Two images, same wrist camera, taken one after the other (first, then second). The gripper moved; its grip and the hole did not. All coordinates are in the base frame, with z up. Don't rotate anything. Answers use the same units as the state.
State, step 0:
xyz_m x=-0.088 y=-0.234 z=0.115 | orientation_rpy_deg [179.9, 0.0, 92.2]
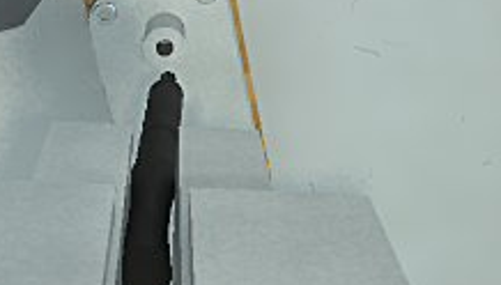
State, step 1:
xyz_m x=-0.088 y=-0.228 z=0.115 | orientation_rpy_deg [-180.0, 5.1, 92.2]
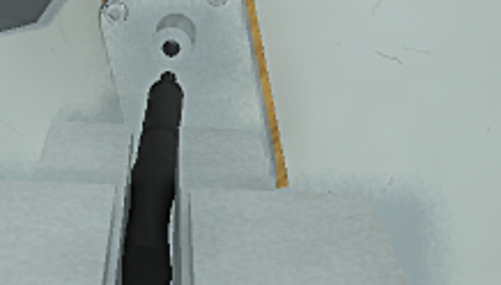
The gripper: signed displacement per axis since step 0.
x=0.000 y=0.006 z=0.000
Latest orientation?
[-180.0, 5.1, 92.2]
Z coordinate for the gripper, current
0.115
